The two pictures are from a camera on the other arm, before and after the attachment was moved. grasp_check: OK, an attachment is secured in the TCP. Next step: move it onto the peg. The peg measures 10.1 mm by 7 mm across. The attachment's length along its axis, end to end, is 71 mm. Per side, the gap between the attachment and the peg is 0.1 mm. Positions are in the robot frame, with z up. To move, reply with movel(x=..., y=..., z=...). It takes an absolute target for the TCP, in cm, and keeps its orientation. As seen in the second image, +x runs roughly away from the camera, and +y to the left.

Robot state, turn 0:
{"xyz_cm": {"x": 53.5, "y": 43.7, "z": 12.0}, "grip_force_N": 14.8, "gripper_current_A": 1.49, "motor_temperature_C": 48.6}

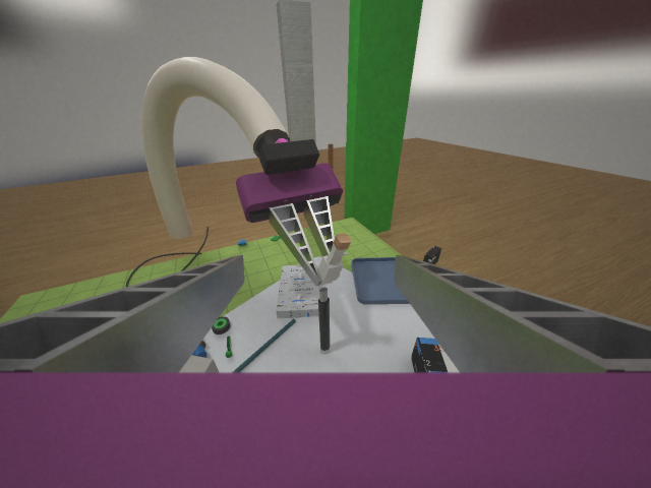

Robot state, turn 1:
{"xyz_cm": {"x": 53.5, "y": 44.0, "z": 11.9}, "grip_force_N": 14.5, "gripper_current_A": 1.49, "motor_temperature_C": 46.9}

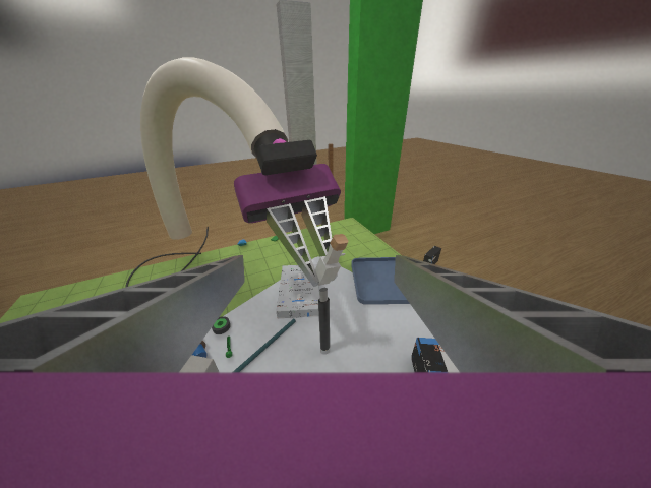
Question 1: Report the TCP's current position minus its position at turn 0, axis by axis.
{"x": 0.0, "y": 0.3, "z": -0.1}
